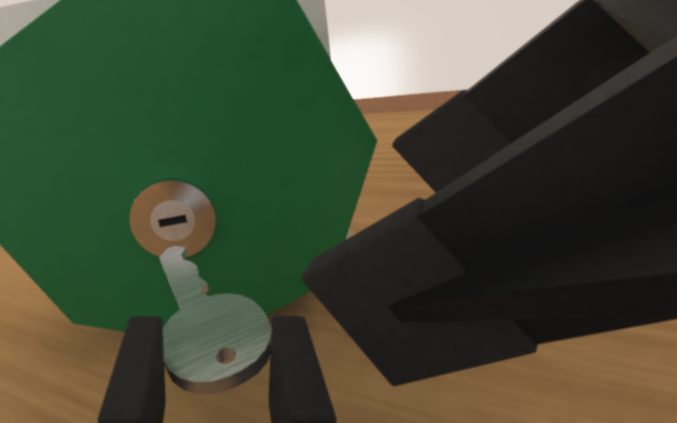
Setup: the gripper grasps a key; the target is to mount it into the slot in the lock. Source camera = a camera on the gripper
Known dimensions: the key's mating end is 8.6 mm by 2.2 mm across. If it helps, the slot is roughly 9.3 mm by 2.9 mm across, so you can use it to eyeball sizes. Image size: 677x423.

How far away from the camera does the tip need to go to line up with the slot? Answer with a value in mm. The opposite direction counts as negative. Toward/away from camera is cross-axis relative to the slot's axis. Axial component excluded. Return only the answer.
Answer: -3.6
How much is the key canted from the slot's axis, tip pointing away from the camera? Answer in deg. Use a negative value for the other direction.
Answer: 6
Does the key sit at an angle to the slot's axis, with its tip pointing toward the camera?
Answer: no
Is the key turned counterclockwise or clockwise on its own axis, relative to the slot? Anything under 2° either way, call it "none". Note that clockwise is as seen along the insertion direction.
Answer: none
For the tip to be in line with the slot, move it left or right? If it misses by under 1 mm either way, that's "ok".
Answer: left
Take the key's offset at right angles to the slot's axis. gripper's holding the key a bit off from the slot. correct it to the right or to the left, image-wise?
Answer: to the left
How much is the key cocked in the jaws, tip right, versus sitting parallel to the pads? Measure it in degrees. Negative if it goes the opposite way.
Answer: -20
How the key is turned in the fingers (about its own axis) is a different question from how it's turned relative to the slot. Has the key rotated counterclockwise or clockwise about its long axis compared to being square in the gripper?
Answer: counterclockwise
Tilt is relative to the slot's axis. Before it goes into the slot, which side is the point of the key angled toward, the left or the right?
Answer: It's angled toward the left.
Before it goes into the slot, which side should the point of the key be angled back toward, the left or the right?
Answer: It should be angled back toward the right.
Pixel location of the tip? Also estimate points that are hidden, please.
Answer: x=171, y=250
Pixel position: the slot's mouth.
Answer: x=172, y=220
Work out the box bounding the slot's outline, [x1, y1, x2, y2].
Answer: [157, 214, 187, 227]
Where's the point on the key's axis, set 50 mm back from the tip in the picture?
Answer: x=233, y=374
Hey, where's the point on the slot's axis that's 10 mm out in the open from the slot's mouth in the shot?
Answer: x=169, y=235
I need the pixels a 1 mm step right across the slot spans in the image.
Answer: 3.1
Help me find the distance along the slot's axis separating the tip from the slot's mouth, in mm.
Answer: 11.8 mm
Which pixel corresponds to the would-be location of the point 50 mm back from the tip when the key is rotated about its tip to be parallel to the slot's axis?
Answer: x=144, y=392
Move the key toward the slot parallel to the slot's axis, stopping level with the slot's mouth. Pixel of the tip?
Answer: x=175, y=231
